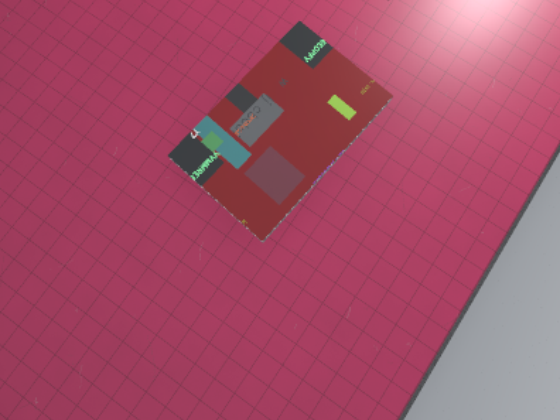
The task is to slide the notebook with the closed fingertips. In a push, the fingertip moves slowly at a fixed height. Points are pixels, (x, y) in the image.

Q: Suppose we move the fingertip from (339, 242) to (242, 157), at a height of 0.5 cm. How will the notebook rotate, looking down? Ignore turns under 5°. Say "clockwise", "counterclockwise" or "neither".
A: clockwise
